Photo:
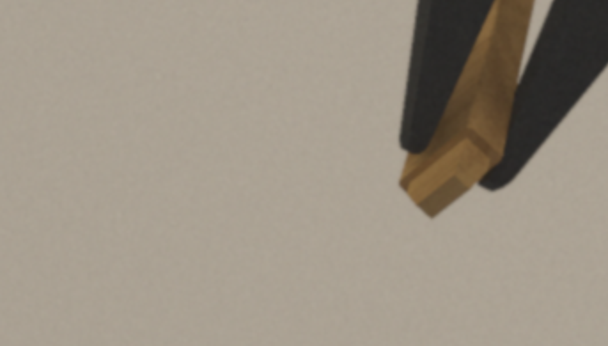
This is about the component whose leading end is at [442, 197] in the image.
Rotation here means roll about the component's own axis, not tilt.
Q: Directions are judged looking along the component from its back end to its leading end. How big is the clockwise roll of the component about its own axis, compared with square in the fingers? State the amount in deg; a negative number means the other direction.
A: -19
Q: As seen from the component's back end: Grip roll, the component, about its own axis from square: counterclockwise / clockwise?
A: counterclockwise
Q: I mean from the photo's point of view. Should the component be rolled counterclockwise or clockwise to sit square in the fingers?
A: counterclockwise
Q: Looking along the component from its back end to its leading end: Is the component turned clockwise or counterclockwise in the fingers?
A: counterclockwise
